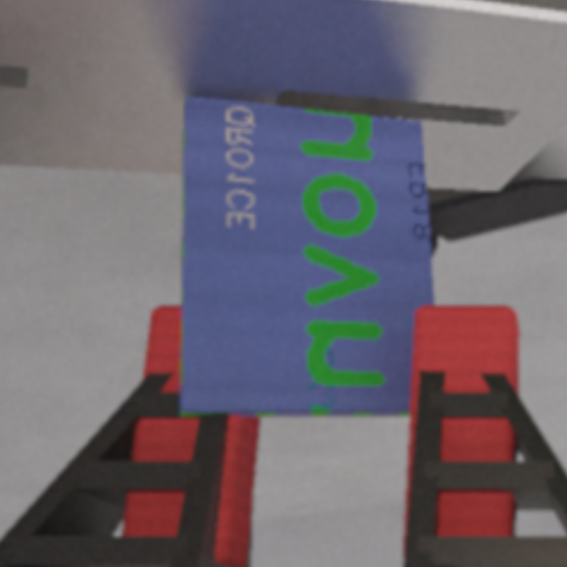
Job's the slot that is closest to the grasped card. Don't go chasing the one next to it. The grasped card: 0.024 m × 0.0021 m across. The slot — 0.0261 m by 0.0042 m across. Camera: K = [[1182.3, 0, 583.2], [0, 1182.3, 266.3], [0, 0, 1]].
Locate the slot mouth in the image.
(401, 109)
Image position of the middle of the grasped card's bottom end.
(306, 112)
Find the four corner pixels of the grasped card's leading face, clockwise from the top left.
(185, 94), (421, 120), (416, 129), (183, 104)
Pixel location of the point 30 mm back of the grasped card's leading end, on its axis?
(315, 393)
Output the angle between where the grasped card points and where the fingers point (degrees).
7°
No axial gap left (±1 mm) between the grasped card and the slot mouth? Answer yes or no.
yes
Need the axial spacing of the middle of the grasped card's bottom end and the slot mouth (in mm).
0.8 mm
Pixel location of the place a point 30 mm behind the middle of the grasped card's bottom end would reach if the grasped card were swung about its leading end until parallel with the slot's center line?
(326, 398)
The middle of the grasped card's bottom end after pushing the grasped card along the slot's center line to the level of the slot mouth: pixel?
(306, 105)
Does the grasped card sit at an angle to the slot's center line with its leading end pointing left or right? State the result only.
right
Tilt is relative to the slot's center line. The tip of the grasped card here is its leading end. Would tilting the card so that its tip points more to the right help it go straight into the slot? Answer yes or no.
no
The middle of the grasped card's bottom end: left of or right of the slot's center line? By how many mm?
left, 9.7 mm
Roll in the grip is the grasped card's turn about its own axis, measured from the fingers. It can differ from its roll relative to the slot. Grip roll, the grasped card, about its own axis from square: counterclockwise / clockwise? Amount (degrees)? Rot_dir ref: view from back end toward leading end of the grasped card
clockwise, 24°
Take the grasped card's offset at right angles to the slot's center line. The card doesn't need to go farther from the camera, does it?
Yes, it does.
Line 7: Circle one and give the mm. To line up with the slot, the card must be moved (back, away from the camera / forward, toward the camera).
Back, away from the camera, 2.2 mm
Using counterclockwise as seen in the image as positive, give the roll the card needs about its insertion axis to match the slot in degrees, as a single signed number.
-2
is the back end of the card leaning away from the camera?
no
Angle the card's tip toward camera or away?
toward
